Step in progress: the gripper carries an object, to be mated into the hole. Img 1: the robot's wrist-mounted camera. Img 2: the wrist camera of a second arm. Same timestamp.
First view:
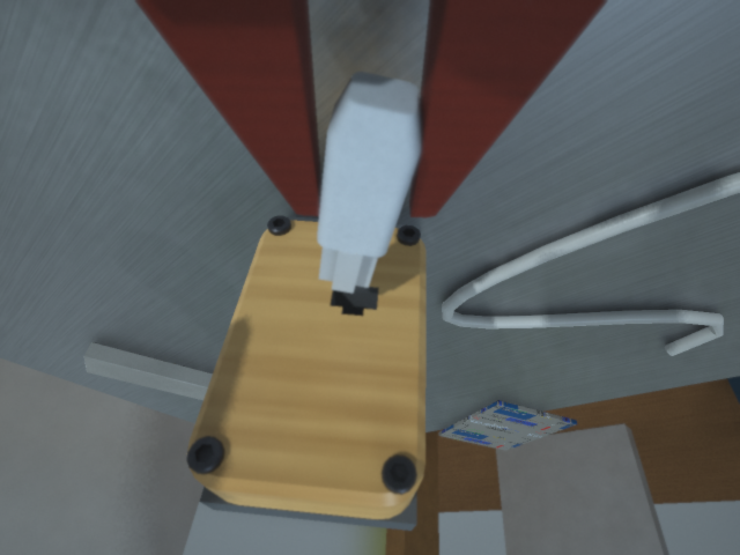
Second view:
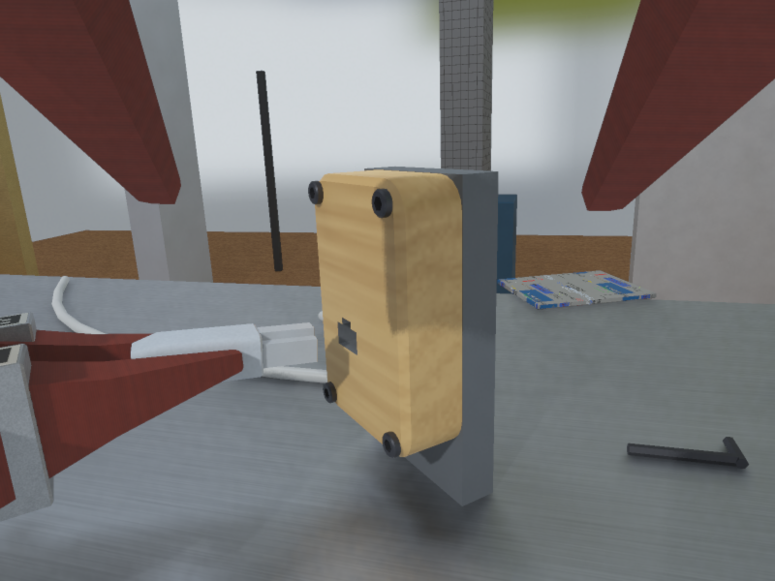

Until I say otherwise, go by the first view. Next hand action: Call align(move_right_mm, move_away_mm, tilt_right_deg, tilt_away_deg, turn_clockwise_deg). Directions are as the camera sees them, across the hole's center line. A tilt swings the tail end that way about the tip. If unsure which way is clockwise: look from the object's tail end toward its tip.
align(2.1, 1.3, -8, 5, 0)
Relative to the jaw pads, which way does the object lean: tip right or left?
Left
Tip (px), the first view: (345, 272)
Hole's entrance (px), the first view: (354, 296)
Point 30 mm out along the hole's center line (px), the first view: (353, 210)
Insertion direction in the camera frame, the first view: [-0.02, 0.62, 0.79]
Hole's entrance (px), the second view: (347, 338)
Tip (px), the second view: (312, 343)
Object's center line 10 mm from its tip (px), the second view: (277, 347)
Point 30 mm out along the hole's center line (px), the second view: (248, 361)
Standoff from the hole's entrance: 11.8 mm
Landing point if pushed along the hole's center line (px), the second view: (349, 334)
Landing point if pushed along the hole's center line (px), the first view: (346, 300)
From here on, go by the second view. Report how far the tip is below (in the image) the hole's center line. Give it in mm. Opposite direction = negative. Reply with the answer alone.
-0.7
